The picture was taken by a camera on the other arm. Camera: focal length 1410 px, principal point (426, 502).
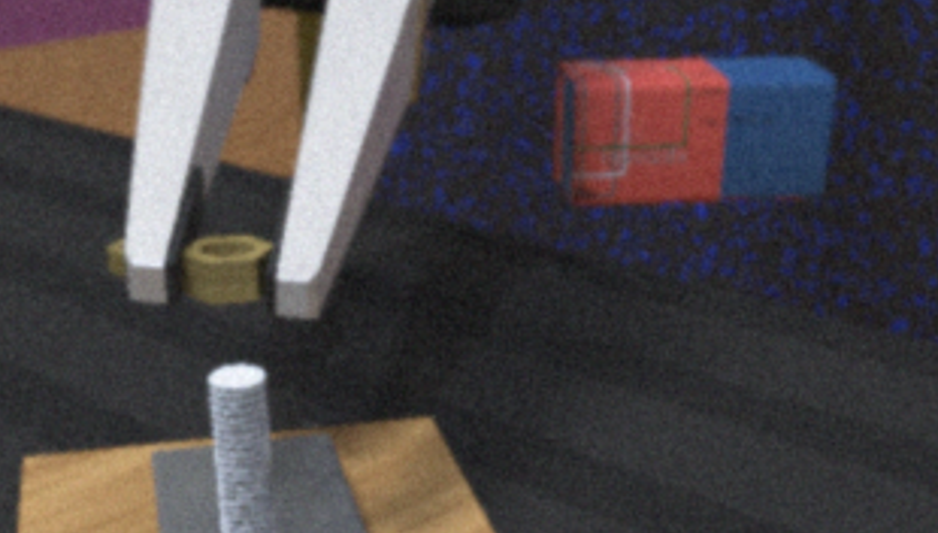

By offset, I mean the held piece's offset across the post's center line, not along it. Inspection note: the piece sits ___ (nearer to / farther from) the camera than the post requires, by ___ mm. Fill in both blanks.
Farther from, 32.4 mm
